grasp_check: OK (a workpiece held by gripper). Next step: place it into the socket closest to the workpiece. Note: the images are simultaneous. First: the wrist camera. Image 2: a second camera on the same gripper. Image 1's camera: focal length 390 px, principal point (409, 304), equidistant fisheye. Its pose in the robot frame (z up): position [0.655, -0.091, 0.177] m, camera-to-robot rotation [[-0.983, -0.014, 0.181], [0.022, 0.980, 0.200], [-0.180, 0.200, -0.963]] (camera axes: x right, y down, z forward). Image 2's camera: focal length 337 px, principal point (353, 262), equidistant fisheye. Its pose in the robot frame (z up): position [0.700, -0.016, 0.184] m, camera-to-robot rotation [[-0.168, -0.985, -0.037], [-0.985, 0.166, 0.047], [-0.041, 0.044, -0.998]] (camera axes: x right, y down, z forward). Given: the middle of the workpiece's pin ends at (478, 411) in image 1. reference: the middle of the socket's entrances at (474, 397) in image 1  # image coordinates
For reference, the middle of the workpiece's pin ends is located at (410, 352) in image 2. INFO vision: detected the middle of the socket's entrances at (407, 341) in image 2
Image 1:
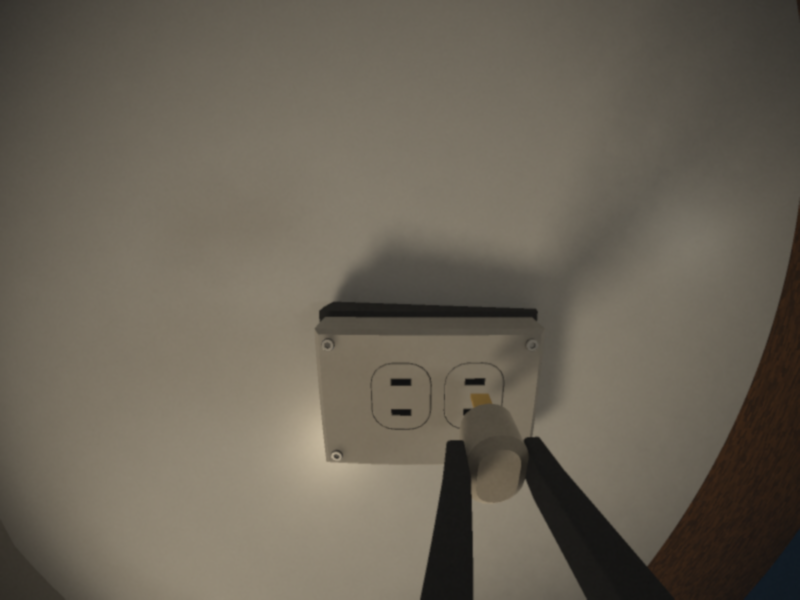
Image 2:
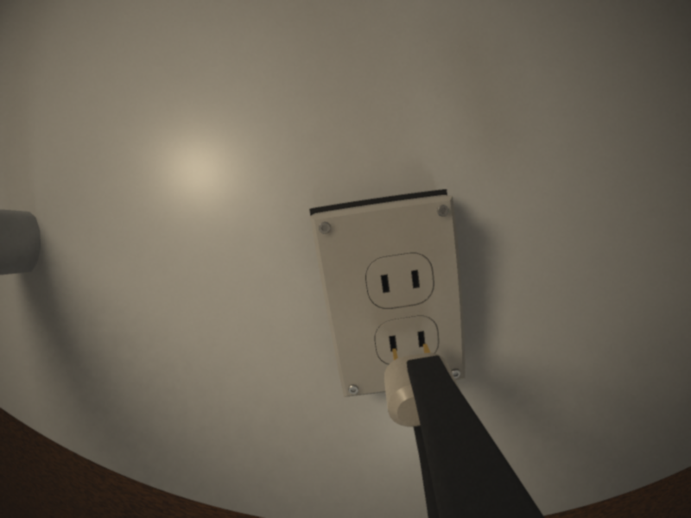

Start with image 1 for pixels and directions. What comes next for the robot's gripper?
It's lined up and straight, so slide it straight in.
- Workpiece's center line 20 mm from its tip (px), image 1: (487, 440)
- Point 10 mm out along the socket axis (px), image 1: (477, 409)
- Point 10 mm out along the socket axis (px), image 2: (410, 351)
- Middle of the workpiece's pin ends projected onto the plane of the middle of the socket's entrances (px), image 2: (406, 341)
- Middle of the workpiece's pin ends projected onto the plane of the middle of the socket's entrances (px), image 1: (473, 397)
